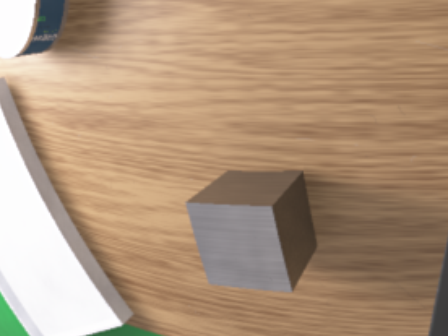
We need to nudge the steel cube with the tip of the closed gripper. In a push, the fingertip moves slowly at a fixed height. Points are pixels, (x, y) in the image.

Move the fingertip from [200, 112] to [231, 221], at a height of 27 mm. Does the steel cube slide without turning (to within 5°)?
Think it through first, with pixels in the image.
In the image, it goes mostly down.
The center of mass is at [255, 227].
The push's line passes left of the center of mass.
Pushing down, left of the center of mass, turns it counterclockwise.
Answer: No.
